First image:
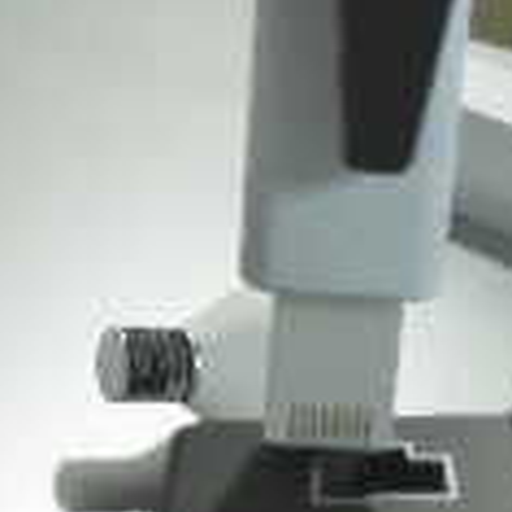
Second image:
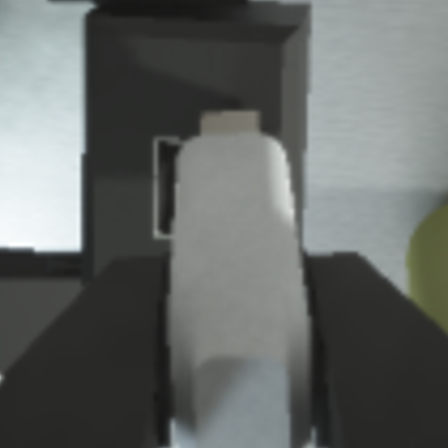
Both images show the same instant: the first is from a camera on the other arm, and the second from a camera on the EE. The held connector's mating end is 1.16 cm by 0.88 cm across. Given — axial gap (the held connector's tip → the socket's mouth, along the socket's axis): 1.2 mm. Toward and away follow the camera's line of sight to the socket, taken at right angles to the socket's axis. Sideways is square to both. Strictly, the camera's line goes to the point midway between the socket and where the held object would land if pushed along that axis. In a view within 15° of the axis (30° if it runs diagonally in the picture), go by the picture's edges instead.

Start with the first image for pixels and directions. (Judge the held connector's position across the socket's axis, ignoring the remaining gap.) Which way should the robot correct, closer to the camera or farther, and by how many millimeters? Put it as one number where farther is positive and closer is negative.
-5.8 mm

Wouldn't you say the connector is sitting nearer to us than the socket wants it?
No

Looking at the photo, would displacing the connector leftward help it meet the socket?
No

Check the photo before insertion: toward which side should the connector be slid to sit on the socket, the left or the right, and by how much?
The right, 5.1 mm

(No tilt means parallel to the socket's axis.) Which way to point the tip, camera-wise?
Away from the camera.

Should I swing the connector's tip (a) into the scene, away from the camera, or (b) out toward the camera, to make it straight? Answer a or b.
a

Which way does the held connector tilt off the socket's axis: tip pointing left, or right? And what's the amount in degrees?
left, 6.6°

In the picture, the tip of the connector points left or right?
left
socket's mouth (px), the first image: [382, 477]
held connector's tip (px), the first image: [325, 435]
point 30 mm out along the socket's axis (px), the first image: [372, 161]
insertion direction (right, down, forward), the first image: [0.08, 0.92, 0.37]
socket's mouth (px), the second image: [183, 189]
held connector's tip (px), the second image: [231, 156]
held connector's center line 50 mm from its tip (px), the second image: [240, 387]
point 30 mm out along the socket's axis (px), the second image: [137, 277]
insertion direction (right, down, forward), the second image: [0.23, -0.15, 0.96]
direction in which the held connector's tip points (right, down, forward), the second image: [0.09, -0.27, 0.96]
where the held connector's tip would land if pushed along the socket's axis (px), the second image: [232, 153]
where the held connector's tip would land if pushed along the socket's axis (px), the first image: [326, 446]

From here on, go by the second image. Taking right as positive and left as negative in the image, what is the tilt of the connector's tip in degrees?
-10.1°

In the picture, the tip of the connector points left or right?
left
